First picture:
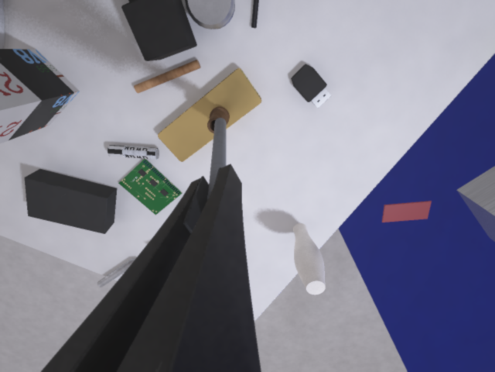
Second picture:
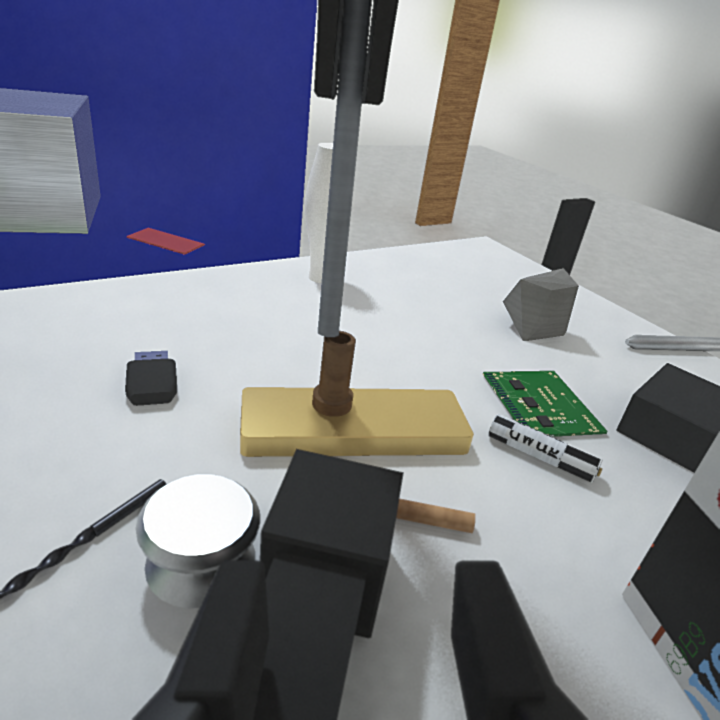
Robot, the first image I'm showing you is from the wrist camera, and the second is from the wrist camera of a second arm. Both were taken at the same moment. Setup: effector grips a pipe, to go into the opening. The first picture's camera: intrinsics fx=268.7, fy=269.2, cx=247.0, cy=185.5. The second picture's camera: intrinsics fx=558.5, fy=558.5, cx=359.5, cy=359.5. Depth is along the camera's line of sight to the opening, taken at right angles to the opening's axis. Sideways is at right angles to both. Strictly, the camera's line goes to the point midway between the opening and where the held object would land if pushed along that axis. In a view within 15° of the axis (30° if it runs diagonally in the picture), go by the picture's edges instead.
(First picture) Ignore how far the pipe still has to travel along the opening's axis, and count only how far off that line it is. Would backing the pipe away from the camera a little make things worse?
No
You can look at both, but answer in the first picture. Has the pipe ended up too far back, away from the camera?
No
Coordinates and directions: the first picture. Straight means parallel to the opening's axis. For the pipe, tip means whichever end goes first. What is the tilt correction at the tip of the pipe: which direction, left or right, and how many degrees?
Right, 7°
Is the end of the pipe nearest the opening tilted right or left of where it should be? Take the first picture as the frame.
left
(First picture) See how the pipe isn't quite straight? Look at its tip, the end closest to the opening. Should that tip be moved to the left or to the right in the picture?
Right
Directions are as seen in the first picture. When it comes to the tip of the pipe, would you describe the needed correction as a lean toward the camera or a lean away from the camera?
Away
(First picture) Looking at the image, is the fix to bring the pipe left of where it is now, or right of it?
The fix is to bring it left.
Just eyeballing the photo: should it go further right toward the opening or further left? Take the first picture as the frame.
It should go further left.
